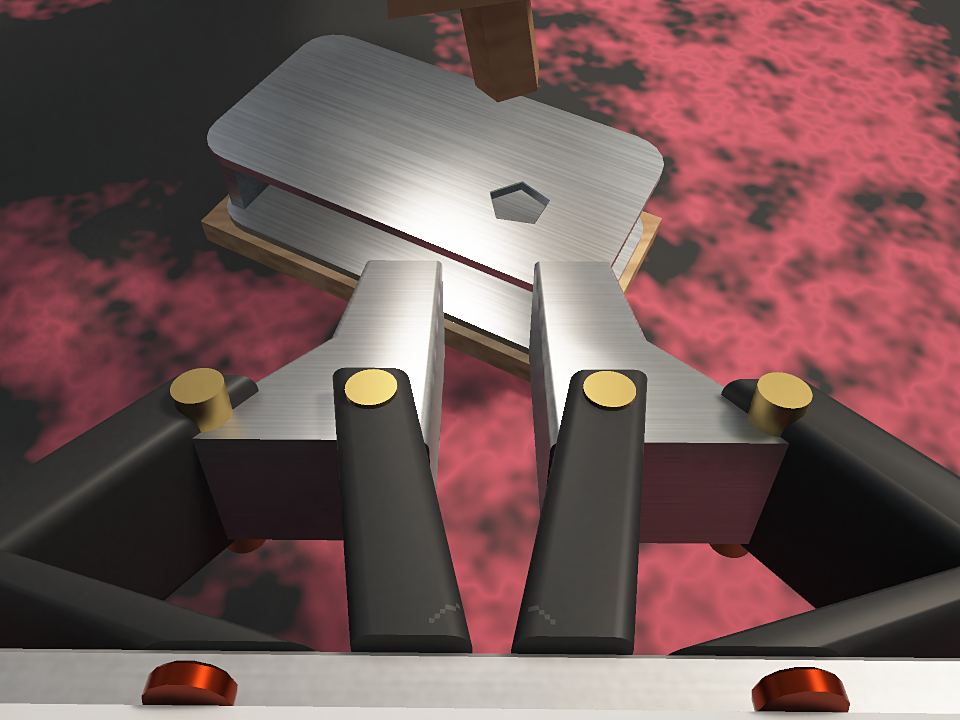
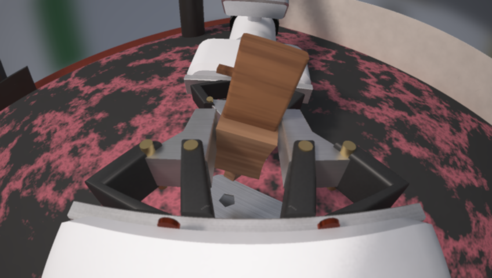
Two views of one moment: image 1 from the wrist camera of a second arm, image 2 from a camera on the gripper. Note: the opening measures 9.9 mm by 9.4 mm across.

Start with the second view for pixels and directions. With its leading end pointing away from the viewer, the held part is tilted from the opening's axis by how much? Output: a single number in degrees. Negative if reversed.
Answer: 7
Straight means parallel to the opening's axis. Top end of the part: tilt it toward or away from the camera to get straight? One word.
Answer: away
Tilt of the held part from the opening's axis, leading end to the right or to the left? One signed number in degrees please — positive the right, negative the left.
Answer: -12
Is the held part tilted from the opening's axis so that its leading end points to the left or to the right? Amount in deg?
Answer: Left, 12 degrees
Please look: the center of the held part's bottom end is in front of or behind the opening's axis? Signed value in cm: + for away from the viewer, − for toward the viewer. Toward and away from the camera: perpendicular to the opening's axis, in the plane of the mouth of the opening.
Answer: 0.1
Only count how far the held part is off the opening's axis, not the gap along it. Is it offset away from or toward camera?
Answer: Away
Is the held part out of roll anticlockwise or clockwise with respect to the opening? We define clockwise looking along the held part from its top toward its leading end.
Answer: Anticlockwise
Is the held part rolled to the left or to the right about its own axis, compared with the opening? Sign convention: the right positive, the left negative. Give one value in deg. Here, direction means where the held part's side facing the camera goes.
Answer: 22
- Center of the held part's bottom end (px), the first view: (510, 83)
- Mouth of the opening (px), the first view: (518, 202)
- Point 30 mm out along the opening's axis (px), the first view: (539, 36)
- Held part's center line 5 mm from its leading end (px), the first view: (504, 49)
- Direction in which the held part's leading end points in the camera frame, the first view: [0.18, 0.63, 0.75]
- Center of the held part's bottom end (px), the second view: (231, 173)
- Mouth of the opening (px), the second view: (227, 199)
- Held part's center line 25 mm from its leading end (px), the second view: (242, 143)
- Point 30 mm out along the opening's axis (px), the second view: (224, 167)
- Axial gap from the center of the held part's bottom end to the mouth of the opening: 2.4 cm
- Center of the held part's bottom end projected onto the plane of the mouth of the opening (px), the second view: (233, 198)
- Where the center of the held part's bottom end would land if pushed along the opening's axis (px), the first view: (498, 208)
